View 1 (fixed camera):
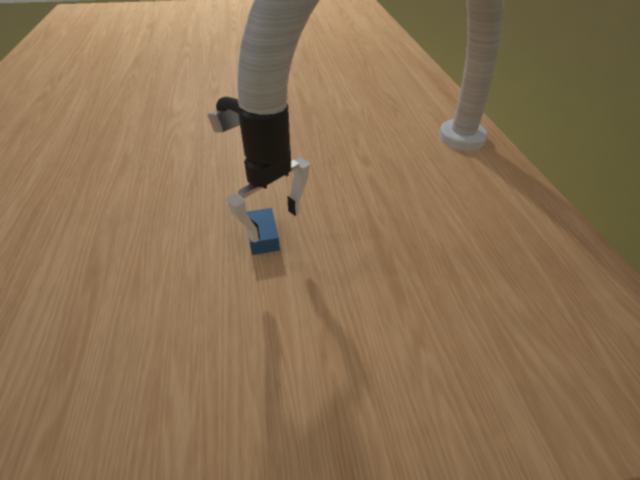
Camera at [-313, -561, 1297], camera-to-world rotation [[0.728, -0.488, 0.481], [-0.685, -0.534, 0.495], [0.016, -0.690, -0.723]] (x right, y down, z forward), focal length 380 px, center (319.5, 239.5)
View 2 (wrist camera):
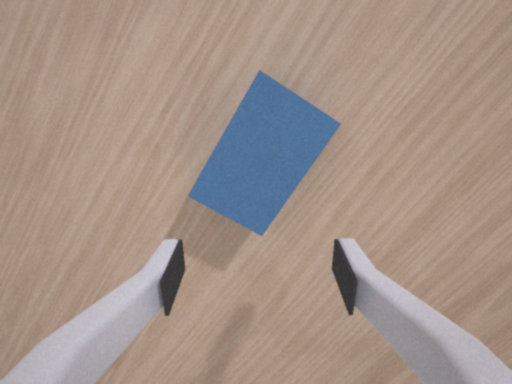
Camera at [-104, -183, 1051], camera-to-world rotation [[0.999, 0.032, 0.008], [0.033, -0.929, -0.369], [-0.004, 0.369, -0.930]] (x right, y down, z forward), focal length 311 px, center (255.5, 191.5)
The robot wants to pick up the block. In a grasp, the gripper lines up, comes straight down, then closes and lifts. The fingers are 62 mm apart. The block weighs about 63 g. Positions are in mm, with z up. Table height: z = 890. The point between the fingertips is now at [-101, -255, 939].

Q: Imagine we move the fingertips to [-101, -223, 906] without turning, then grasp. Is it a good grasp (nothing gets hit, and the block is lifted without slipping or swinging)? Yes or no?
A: Yes

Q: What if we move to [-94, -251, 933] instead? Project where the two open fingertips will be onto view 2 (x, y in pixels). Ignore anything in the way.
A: [202, 239] and [345, 239]

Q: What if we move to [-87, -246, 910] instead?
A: [224, 206] and [349, 206]

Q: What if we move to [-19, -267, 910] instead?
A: [355, 247] and [474, 247]
